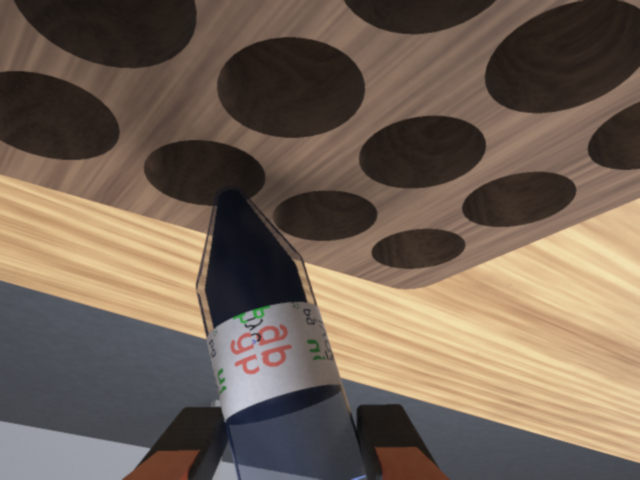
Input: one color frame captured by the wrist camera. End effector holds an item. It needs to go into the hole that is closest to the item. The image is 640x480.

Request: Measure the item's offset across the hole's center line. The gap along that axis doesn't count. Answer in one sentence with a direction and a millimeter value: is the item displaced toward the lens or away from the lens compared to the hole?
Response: It is displaced 1.4 mm away from the lens.

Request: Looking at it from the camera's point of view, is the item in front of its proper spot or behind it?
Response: behind

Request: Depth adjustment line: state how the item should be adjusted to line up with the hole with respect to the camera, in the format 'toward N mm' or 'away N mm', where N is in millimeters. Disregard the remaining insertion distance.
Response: toward 1.4 mm

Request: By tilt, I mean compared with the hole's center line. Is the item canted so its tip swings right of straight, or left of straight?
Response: Left

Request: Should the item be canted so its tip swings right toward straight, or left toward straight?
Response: Right

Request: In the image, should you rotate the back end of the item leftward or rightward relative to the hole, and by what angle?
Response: Leftward, 16°

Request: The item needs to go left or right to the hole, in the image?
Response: Left

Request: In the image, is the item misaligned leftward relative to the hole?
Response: No

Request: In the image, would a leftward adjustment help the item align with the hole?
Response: Yes
